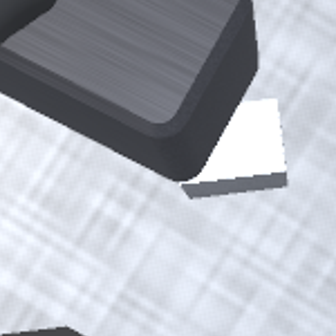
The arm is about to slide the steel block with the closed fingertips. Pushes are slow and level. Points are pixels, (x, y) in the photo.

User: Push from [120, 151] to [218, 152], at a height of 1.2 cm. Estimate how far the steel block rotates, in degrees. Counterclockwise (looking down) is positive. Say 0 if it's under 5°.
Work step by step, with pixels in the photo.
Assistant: In the photo, it goes mostly right.
The center of mass is at [231, 150].
The push's line passes through the center of mass.
Pushing right, through the center of mass, slides it with almost no turn.
Answer: 0
